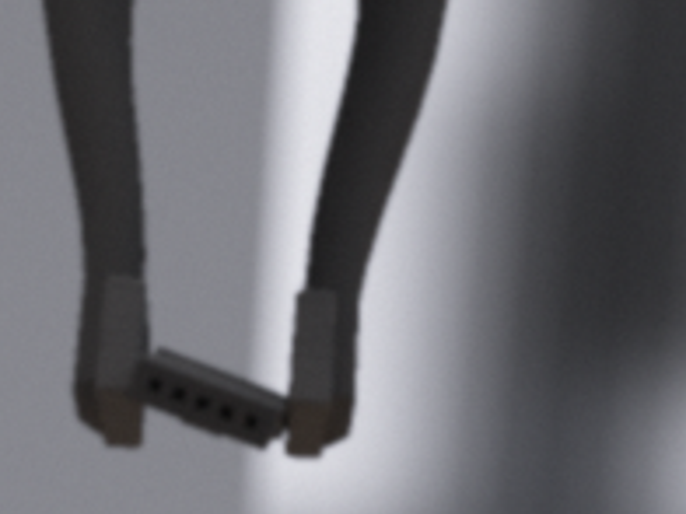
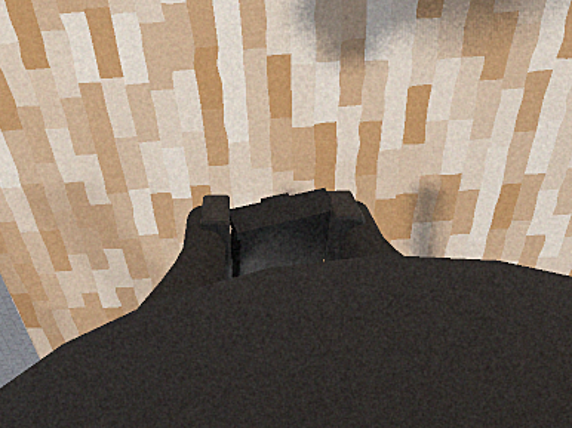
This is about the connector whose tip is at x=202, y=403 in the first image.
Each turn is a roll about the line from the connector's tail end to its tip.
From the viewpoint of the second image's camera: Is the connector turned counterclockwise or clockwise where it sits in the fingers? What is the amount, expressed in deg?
17° counterclockwise
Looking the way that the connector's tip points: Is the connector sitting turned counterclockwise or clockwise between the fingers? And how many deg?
17° counterclockwise
